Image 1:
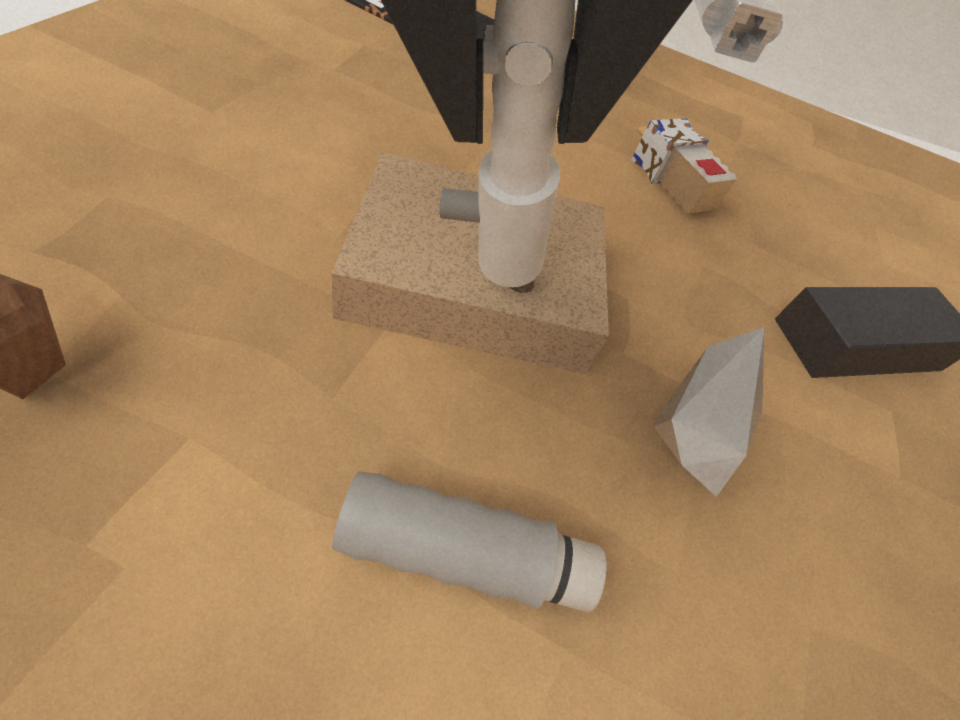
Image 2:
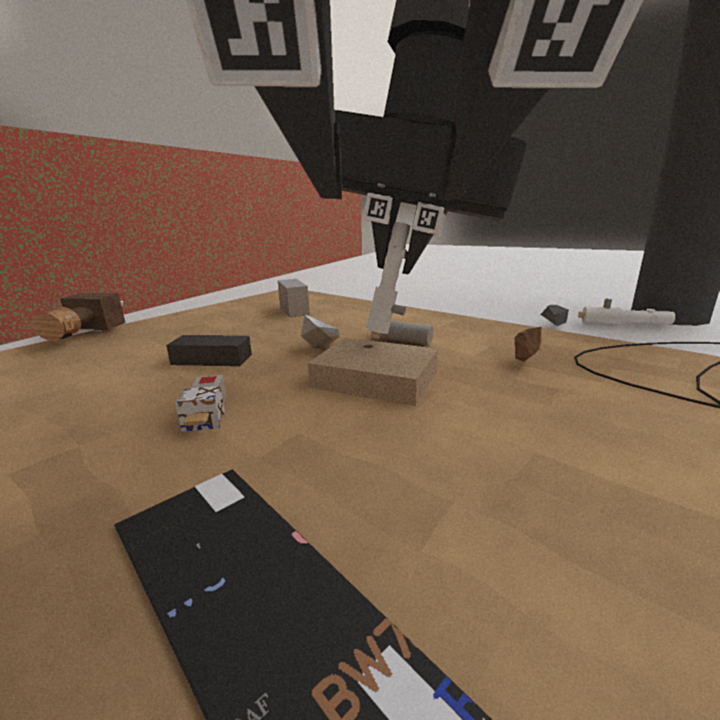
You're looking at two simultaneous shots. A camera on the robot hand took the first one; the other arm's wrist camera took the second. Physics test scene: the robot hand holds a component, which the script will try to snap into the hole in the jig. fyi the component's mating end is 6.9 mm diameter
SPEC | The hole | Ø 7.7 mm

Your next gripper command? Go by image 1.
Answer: Swing the component's upper end 7° right and 16° away from the camera, pivoting on its tip. Shift the component 3.8 mm right and 3.9 mm away from the camera. Then push it straight in.
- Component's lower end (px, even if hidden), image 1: (509, 269)
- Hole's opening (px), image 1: (520, 282)
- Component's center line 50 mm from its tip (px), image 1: (524, 117)
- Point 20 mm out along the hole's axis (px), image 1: (540, 226)
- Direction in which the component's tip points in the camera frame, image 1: [0.00, 0.40, 0.92]
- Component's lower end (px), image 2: (375, 337)
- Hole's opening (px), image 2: (368, 346)
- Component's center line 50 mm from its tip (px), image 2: (391, 269)
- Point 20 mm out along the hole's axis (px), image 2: (367, 320)
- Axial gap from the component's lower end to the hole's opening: 6.6 mm
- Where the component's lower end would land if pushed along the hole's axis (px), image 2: (375, 345)
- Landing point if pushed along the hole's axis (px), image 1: (504, 287)
